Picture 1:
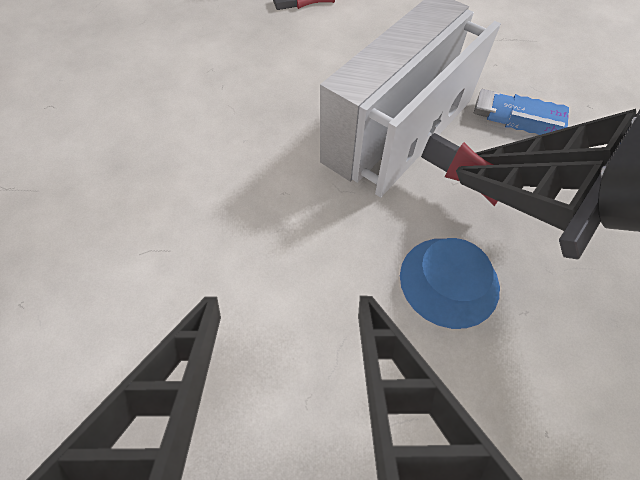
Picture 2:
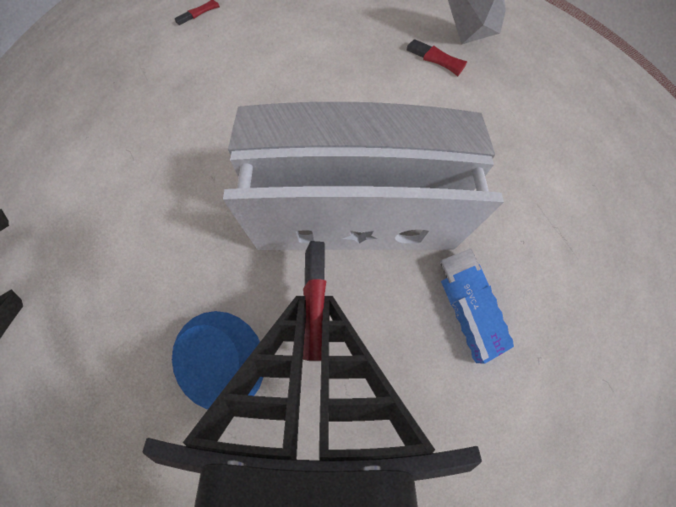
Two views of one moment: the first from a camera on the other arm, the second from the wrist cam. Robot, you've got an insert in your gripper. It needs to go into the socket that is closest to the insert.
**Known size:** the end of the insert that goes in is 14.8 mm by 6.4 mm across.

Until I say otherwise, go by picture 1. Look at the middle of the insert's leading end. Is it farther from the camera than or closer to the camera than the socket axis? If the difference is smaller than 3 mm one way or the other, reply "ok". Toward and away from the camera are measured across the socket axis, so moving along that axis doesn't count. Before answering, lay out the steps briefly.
Picture 1: leading end at (427, 145), socket at (411, 149)
Picture 2: leading end at (314, 246), socket at (305, 236)
Let g be the gap along the axis, d the offset away from picture 1's camera, and s the offset downward in picture 1
s ≈ -6.5 mm
In picture 1 it looks 6.1 mm out along the axis: 0.97 g + 0.26 d = 6.1
In picture 2 it looks 4.2 mm across the axis (right is positive): 0.74 d - 0.67 s = 4.2
Solving: g = 6.3 mm, d = -0.2 mm
So: ok
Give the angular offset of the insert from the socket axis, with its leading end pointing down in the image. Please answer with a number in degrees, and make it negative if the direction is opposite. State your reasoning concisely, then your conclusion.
Leading end at (427, 145)
20 mm back along its center line: (458, 162)
If it were straight, that would be at (458, 162)
The difference has a component of 0.2 px down in the image
At about 1.91 px/mm, that's 0.2 / 1.91 = 0.1 mm
Its rear end leans asin(0.1 / 20) = 0° that way
So: 0
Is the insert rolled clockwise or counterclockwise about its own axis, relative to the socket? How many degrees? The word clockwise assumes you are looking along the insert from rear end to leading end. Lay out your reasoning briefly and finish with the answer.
Across its leading end, its midline runs from (423, 155) to (431, 134)
Matched to the socket, that would run from (424, 153) to (430, 136)
So it's rolled about 14° clockwise
So: 14 degrees clockwise
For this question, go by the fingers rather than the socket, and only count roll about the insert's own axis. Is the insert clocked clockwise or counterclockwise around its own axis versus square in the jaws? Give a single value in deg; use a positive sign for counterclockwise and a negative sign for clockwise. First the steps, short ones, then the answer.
Across its leading end, its midline runs from (423, 155) to (431, 134)
Square in the fingers, that would run from (424, 153) to (430, 136)
So it's rolled about 14° clockwise
So: -14
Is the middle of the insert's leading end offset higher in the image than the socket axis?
Yes
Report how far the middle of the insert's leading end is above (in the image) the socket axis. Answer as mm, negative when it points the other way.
6.5
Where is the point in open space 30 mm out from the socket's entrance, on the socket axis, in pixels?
(457, 176)
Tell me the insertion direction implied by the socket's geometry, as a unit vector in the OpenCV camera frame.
[-0.77, -0.55, 0.32]
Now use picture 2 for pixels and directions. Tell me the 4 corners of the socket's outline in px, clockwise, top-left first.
(295, 230), (312, 230), (314, 242), (299, 242)
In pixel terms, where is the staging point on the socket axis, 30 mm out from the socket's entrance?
(303, 301)
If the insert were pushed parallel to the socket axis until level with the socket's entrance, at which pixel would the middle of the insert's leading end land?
(314, 233)
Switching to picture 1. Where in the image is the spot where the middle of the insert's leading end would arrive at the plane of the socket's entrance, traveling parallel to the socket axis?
(418, 139)
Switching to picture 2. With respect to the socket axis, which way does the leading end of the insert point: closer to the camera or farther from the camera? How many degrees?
0 degrees
